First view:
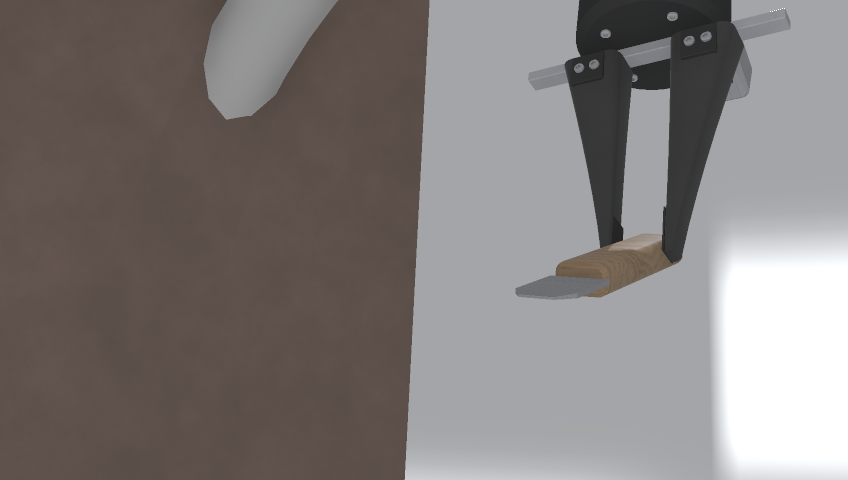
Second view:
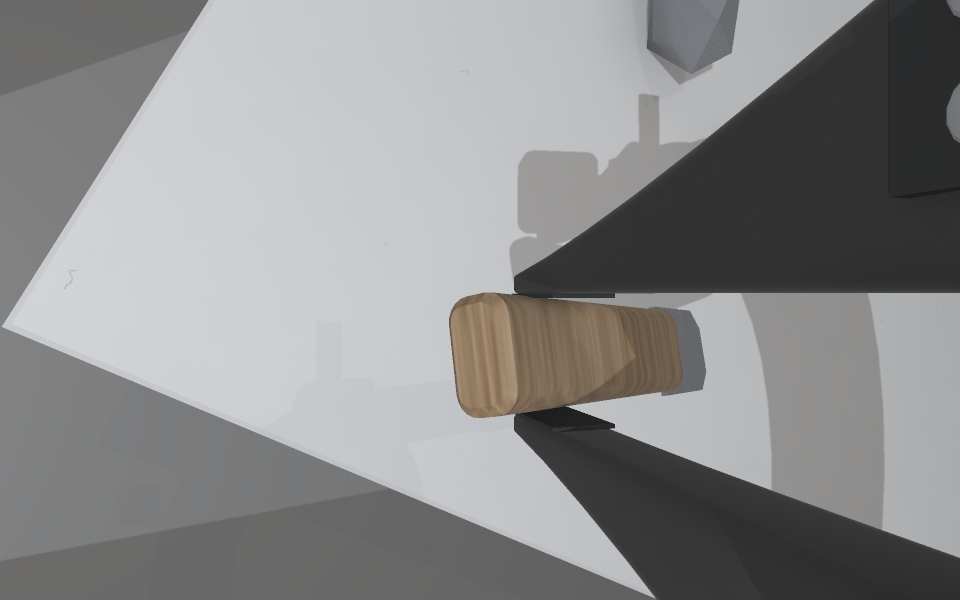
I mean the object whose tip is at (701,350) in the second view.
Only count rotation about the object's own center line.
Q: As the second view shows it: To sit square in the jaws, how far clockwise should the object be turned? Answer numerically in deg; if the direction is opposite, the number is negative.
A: 10
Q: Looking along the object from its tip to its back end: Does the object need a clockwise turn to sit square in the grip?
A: no
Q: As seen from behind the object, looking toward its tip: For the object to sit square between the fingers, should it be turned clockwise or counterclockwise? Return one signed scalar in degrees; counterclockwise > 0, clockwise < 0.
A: -10
